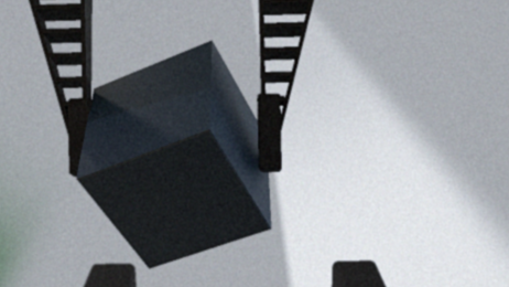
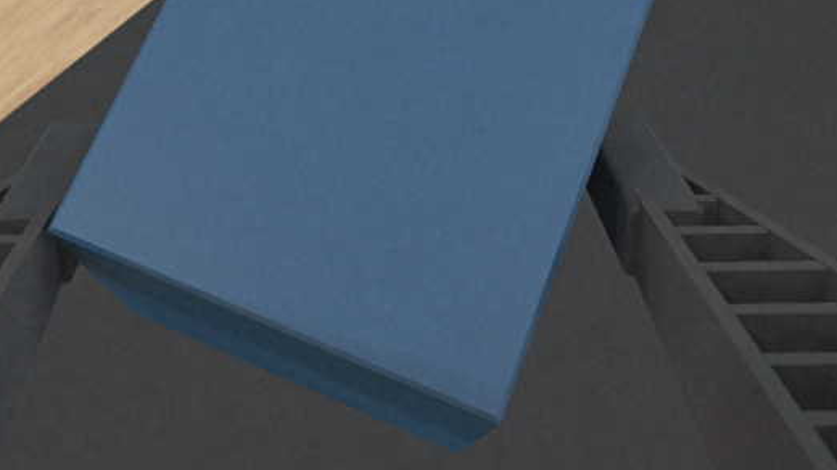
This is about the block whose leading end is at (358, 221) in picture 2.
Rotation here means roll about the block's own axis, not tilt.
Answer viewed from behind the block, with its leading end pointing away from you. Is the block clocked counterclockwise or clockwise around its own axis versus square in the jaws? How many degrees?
Clockwise, 23°
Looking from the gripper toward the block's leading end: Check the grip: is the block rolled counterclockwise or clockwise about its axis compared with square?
Clockwise
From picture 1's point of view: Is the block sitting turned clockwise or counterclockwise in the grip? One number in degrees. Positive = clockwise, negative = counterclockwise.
-23
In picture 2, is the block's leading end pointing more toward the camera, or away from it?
Away
